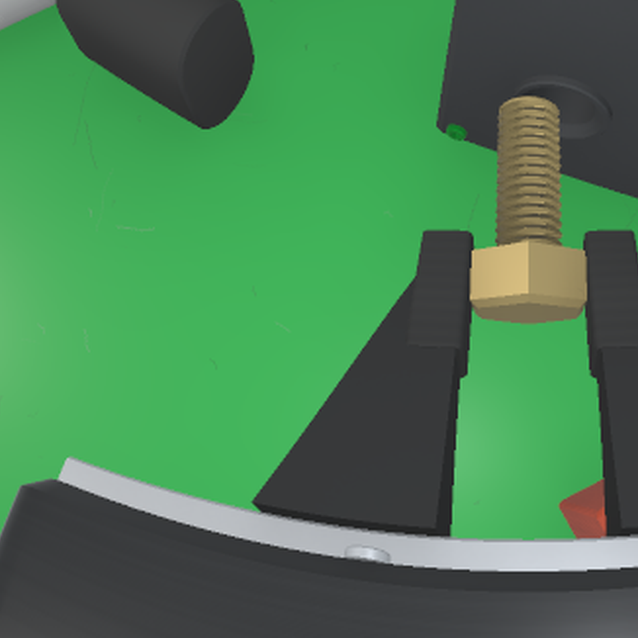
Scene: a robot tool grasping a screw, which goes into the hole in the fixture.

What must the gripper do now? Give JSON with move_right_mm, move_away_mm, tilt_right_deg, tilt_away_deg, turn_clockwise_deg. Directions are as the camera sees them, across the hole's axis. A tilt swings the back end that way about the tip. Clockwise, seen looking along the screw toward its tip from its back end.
{"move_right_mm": 6.1, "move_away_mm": 0.3, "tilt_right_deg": -16, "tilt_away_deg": -1, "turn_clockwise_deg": 0}
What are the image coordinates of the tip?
(528, 110)
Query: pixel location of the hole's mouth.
(560, 114)
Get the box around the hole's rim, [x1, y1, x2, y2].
[528, 93, 592, 132]
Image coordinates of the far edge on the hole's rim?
(554, 130)
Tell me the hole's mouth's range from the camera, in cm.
12.6 cm
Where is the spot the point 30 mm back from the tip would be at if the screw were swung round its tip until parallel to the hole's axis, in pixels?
(481, 250)
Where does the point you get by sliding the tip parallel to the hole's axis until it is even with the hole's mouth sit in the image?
(530, 103)
